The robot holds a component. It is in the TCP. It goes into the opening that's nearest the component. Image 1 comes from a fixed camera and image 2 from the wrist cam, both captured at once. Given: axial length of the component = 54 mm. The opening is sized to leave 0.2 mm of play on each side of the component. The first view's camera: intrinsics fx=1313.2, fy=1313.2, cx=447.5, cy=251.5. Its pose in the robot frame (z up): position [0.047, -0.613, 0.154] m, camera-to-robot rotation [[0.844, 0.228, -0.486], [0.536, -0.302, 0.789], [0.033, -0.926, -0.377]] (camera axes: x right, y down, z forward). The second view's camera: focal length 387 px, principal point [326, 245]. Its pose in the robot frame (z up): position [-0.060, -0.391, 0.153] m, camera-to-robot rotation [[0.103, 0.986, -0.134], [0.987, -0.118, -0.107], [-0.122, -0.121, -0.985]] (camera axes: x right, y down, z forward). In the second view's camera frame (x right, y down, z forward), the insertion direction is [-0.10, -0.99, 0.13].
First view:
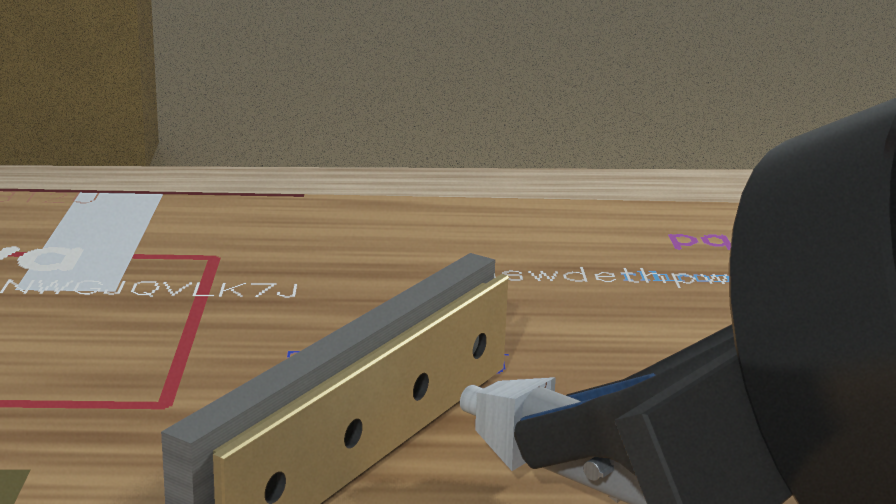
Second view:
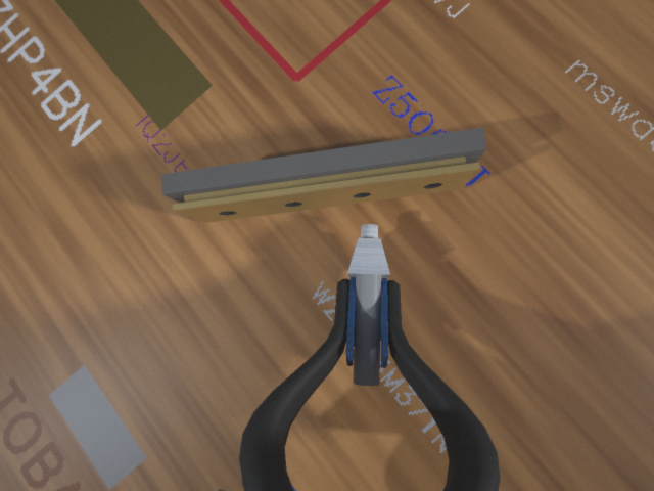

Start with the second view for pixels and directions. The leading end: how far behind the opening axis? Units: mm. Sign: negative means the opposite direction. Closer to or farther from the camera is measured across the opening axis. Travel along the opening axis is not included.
-0.2
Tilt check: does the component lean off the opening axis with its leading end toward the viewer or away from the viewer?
away
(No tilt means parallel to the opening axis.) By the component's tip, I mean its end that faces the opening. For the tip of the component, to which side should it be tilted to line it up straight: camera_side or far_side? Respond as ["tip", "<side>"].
["tip", "camera_side"]
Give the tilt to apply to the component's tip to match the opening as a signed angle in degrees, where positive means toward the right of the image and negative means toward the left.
-8°
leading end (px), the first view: [468, 398]
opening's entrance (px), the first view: [420, 386]
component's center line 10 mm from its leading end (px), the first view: [503, 412]
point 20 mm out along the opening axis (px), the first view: [497, 412]
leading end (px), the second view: [369, 225]
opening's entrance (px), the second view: [362, 195]
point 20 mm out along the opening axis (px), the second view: [368, 249]
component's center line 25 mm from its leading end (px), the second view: [368, 295]
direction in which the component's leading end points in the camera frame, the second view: [0.04, -0.99, 0.15]
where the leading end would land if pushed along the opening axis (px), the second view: [365, 194]
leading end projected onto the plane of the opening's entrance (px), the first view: [424, 383]
